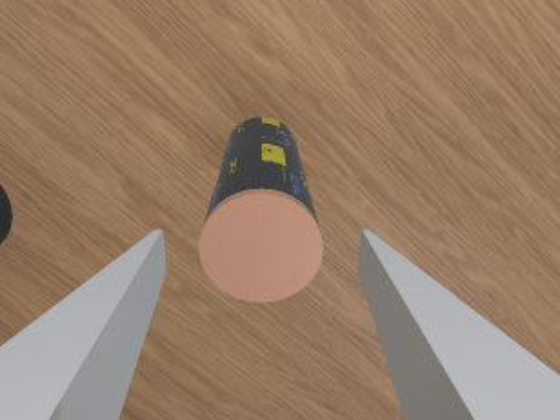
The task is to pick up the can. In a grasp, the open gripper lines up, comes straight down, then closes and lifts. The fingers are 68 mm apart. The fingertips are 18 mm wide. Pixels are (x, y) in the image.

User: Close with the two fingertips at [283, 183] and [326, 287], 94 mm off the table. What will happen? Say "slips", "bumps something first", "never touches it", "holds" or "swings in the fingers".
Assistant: bumps something first
